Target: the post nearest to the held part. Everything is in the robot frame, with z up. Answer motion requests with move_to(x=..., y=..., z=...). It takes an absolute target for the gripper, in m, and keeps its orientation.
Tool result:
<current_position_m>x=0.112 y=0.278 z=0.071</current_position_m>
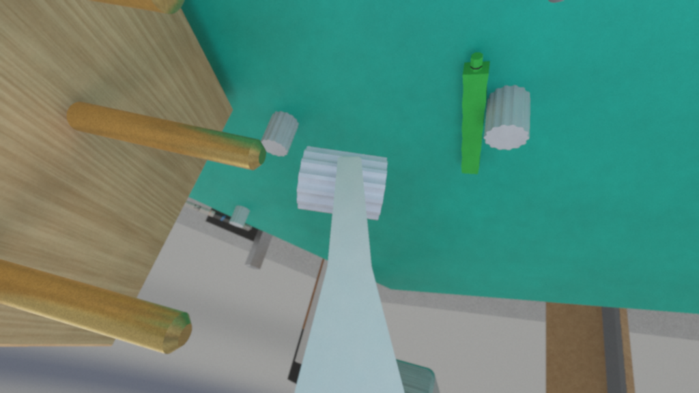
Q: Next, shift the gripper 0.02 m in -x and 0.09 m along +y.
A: move_to(x=0.092, y=0.368, z=0.071)
